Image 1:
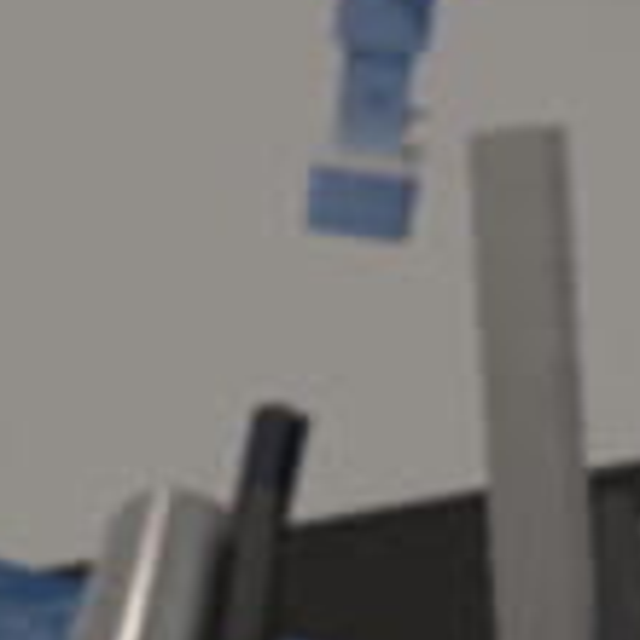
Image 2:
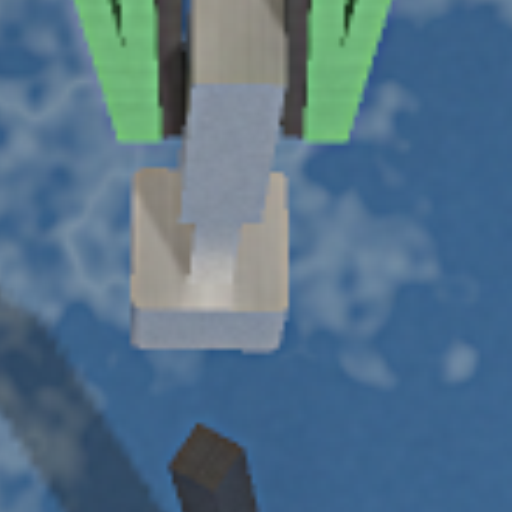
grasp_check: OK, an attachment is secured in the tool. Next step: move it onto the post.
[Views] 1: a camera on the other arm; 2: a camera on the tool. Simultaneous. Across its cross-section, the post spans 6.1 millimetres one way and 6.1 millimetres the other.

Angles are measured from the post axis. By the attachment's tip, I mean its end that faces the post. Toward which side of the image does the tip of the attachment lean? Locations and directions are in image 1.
Right

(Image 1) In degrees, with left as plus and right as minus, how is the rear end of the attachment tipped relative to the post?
+5°

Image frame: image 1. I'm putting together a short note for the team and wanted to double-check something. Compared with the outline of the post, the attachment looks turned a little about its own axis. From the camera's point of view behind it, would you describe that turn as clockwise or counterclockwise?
Counterclockwise

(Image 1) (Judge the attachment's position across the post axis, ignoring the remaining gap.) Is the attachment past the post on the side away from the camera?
No

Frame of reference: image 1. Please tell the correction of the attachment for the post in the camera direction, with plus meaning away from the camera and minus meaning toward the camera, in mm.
+3 mm

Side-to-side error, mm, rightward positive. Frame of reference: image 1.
4 mm

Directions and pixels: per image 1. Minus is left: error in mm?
4 mm

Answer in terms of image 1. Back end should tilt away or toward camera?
away
